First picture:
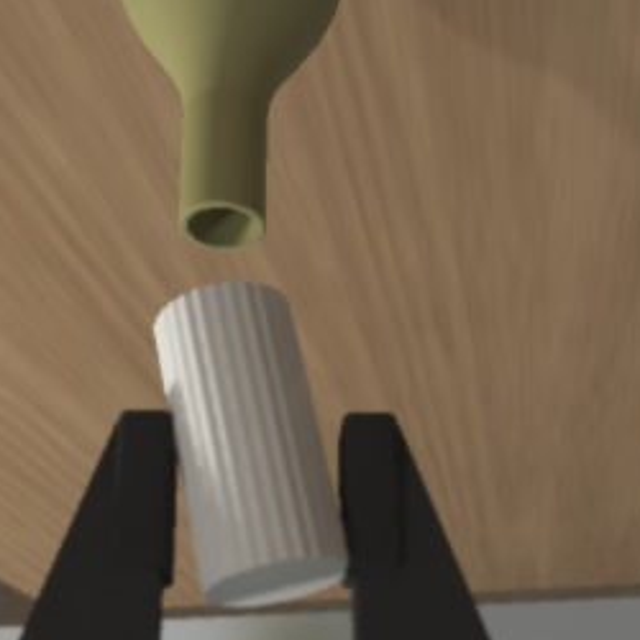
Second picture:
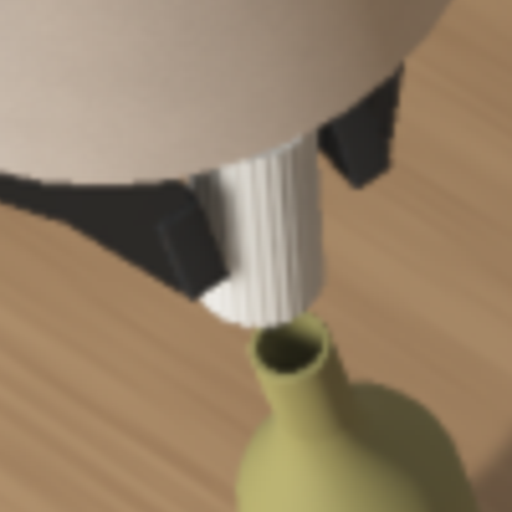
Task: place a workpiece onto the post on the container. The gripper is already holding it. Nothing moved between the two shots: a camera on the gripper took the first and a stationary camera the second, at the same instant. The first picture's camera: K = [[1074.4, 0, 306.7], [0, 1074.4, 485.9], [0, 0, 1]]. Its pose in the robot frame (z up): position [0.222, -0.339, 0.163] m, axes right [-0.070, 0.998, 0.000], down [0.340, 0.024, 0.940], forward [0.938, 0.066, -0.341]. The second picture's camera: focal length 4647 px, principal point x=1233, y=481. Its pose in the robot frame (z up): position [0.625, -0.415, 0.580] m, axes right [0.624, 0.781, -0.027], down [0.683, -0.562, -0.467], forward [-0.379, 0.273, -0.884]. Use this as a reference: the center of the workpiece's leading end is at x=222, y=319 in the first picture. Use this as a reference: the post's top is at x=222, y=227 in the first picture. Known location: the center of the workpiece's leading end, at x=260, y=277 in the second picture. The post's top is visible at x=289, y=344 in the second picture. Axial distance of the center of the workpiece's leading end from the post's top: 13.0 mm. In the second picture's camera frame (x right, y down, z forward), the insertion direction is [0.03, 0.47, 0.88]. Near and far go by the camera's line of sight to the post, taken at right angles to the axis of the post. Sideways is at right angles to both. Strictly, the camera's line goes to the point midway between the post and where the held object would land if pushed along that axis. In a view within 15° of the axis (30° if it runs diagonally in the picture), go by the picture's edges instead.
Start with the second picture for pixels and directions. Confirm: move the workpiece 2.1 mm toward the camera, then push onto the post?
Not yet. Tilt the workpiece's tail end 11° left and 4° toward the camera, pivoting on its leading end. Then make that move, and guide it straight on.
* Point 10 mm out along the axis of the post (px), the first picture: x=219, y=304
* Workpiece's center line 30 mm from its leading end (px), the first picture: x=276, y=578
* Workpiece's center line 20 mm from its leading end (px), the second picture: x=252, y=169
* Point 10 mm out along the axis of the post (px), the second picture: x=272, y=303
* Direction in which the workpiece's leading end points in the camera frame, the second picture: [-0.12, 0.59, 0.80]
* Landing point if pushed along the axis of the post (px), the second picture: x=283, y=331
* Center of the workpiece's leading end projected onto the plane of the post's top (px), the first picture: x=225, y=217

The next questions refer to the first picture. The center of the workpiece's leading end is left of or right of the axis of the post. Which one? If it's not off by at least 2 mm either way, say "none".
none

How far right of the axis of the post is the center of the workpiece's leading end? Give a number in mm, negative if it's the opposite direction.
0.4

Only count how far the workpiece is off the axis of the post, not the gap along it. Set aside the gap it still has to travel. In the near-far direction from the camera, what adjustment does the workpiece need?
Move it farther from the camera.

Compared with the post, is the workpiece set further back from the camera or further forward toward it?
Further forward

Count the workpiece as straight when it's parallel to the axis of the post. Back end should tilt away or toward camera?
away

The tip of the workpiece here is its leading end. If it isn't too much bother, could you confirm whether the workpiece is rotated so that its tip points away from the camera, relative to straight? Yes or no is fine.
Yes
